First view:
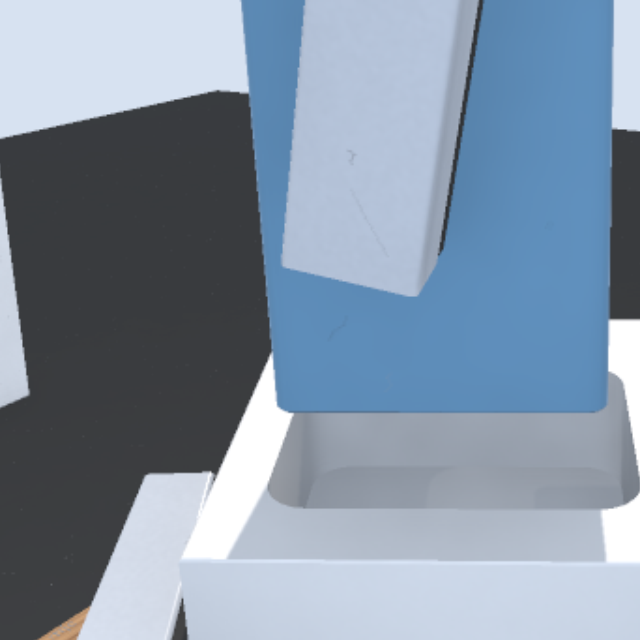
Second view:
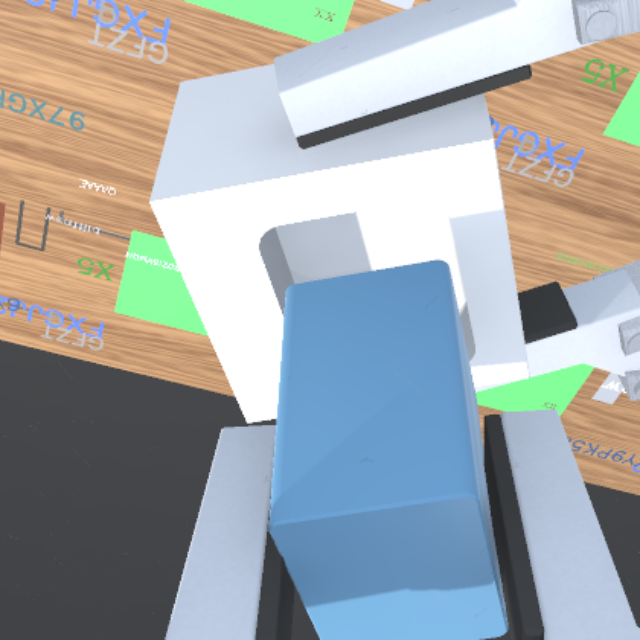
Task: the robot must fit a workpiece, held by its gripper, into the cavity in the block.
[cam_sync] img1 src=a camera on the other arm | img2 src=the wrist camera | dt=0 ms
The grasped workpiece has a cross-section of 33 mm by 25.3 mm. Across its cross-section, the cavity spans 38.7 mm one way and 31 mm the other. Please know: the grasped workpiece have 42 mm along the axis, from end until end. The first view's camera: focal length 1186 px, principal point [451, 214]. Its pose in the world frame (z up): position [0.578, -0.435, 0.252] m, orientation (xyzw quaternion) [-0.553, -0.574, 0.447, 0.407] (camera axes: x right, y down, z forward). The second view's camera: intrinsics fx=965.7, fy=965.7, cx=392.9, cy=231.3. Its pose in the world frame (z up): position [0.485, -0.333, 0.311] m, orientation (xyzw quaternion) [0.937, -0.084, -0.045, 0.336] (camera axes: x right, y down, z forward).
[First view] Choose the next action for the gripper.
It's lined up and straight, so slide it straight in.
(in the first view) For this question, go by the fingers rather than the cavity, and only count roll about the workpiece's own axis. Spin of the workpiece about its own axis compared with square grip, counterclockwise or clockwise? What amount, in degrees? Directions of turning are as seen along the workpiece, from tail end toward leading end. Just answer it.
Counterclockwise, 9°
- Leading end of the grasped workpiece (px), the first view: [447, 356]
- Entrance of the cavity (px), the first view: [458, 430]
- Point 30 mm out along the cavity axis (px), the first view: [449, 174]
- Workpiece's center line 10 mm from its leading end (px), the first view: [444, 270]
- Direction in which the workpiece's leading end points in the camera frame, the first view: [0.03, 0.94, 0.33]
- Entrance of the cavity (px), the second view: [372, 301]
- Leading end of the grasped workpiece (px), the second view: [385, 345]
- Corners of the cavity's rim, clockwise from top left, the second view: [251, 230], [445, 195], [479, 364], [310, 391]
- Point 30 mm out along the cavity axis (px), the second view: [377, 443]
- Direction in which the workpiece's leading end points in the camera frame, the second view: [-0.04, -0.63, 0.78]
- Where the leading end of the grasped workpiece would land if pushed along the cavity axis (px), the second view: [383, 303]
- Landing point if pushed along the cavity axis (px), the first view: [450, 438]
